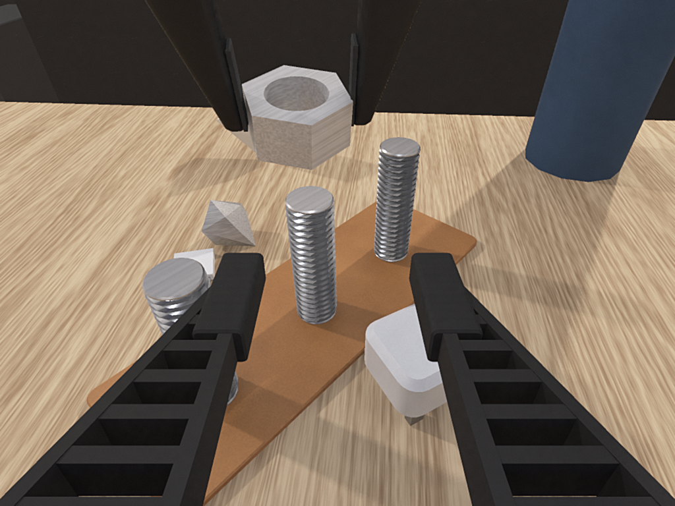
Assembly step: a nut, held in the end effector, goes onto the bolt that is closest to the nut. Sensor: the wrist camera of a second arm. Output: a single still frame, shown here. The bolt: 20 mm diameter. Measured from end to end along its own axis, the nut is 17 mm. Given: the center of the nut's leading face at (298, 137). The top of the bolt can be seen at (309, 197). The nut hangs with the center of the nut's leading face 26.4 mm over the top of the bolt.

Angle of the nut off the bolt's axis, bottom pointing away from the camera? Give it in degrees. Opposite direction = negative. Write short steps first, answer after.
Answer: Bottom at (298, 137)
10 mm back along its center line: (297, 112)
If it were straight, that would be at (296, 109)
The difference has a component of 2.1 px toward the camera
At about 1.17 px/mm, that's 2.1 / 1.17 = 1.8 mm
Its top leans asin(1.8 / 10) = 10° that way, so its bottom points away from the camera
=> 10

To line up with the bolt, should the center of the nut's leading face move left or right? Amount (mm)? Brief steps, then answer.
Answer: Bottom at (298, 137), bolt at (309, 197)
Gap along the axis ≈ 26.4 mm
Pushed straight on, it lands at (303, 200)
Its miss has a component of 6.0 px left
Scale that way ≈ 2.55 px/mm
Offset = 6.0 / 2.55 = 2.4 mm
=> 2.4 mm right

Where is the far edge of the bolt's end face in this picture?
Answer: (308, 186)

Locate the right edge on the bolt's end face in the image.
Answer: (332, 196)

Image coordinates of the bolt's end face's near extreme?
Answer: (310, 211)

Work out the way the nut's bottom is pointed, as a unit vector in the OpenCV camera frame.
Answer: [-0.04, 0.63, 0.77]
